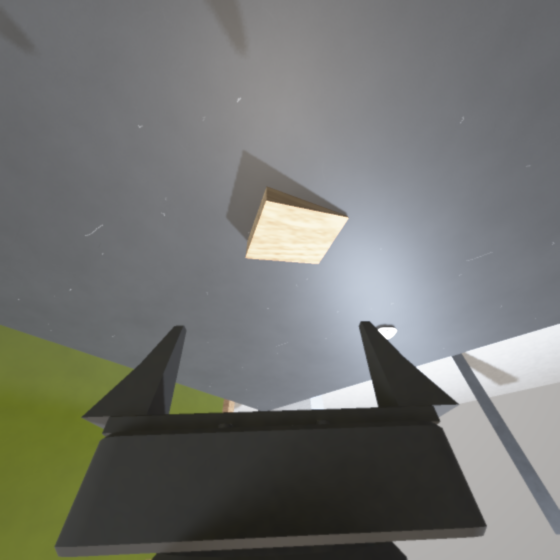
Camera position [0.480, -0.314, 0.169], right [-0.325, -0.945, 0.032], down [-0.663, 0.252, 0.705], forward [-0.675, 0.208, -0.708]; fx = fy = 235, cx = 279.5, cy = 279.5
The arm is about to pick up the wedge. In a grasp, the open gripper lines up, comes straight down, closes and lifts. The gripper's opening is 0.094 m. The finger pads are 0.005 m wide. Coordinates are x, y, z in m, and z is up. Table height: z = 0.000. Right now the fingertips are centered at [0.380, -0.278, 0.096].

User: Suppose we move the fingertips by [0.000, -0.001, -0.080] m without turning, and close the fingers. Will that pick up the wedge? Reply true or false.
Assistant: false

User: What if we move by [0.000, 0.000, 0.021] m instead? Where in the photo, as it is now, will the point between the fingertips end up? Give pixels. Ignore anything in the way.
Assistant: [273, 361]

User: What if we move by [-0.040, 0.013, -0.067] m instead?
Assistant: [274, 288]

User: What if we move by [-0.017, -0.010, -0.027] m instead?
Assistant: [295, 301]

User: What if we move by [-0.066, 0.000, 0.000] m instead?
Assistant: [304, 373]
